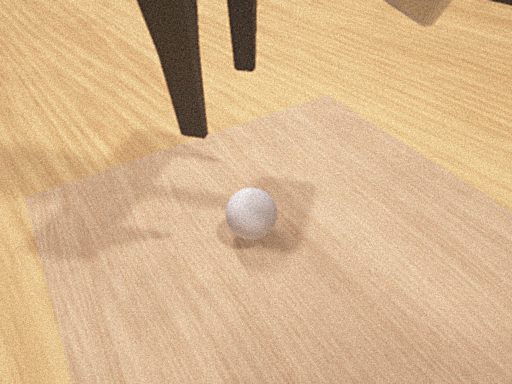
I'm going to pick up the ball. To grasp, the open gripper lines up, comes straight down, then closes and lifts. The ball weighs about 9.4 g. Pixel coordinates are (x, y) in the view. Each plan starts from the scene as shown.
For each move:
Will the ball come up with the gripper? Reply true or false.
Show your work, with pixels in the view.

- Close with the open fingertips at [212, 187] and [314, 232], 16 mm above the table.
Way in: clear.
The fingers overlap it by 15 mm from their tips.
Width at the pads: 30 mm
Once gripped, the pads press on it about 10° from head-on.
Weight: about 9.4 g
Center of mass: [251, 213], 6 mm horizontally from the middle of where it's gripped
The pads can hold that.
Answer: true

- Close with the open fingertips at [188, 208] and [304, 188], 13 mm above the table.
Way in: clear.
The fingers overlap it by 14 mm from their tips.
They only catch its edge, so the first finger pushes it aside.
Answer: false

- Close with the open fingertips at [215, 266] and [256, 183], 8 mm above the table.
Way in: clear.
The fingers overlap it by 22 mm from their tips.
Width at the pads: 30 mm
Once gripped, the pads press on it about 10° from head-on.
Weight: about 9.4 g
Center of mass: [251, 213], 9 mm horizontally from the middle of where it's gripped
The pads can hold that.
Answer: true
